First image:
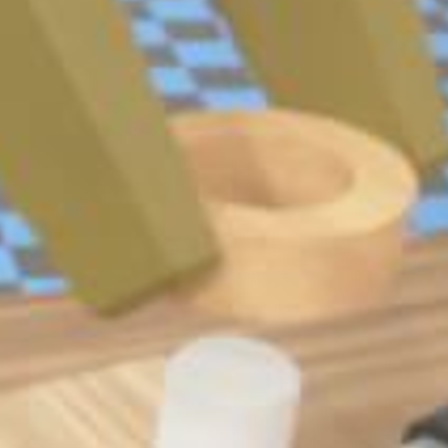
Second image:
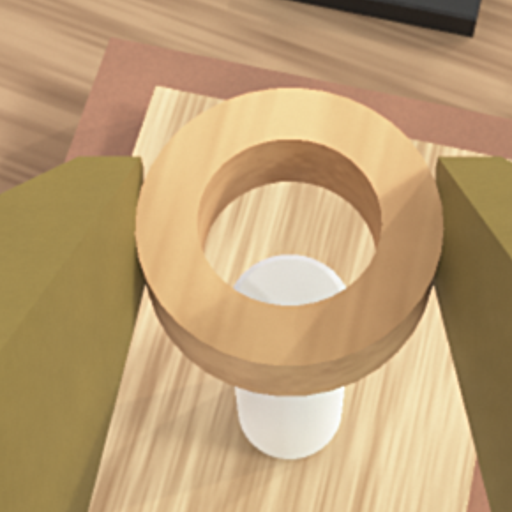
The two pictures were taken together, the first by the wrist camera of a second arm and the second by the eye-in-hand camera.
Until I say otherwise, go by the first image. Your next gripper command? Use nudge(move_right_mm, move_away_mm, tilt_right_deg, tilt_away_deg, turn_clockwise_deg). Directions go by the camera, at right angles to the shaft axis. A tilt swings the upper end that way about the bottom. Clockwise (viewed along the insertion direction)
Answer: nudge(0.0, 0.1, 0, 0, 0)
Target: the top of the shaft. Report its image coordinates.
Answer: (235, 364)
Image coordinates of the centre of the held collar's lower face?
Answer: (252, 251)
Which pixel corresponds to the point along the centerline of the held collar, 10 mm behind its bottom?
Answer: (264, 172)
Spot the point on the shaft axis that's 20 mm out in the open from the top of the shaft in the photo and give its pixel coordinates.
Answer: (258, 214)
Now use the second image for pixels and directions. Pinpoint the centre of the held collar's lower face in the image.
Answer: (289, 258)
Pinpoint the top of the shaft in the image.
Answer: (289, 308)
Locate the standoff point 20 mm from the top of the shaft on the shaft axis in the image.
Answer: (289, 241)
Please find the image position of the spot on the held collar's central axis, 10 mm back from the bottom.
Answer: (289, 220)
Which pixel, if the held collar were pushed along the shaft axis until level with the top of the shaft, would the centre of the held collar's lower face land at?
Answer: (289, 308)
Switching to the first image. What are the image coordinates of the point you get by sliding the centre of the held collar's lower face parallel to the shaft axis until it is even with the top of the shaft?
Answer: (234, 364)
